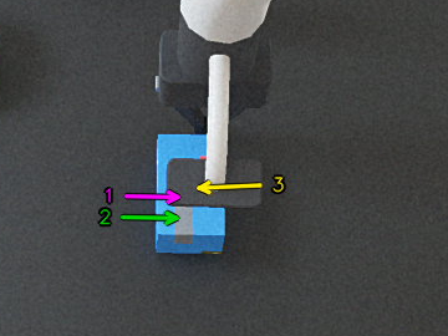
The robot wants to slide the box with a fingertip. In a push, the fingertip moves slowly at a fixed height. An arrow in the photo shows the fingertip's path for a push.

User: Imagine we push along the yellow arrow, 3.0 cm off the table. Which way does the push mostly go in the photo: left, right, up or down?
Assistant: left

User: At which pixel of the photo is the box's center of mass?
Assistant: [189, 193]

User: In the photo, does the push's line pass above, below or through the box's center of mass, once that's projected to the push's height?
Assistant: Through it

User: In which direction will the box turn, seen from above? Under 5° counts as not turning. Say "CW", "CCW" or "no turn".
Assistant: no turn
